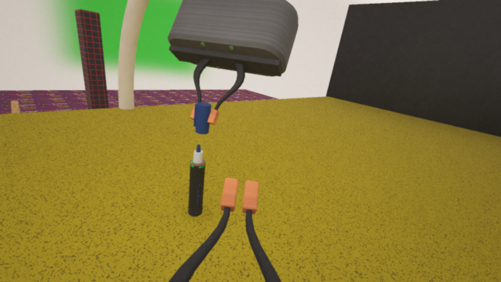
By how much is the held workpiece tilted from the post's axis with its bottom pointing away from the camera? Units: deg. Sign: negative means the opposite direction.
2

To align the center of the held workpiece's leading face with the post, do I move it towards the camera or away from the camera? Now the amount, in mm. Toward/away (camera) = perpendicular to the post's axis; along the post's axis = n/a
Unclear from this view: somewhere between 8 mm towards and 5 mm away. I'd look again from closer, or from another side.

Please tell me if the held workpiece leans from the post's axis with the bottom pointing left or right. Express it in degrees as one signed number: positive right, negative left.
-1
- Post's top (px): [198, 144]
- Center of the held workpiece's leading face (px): [202, 131]
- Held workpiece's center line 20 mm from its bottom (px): [203, 114]
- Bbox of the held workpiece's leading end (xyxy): [195, 129, 208, 134]
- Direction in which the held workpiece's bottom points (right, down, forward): [-0.16, 0.91, 0.38]
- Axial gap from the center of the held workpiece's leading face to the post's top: 16 mm
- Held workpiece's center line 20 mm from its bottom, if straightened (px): [203, 114]
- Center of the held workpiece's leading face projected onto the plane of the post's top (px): [201, 144]
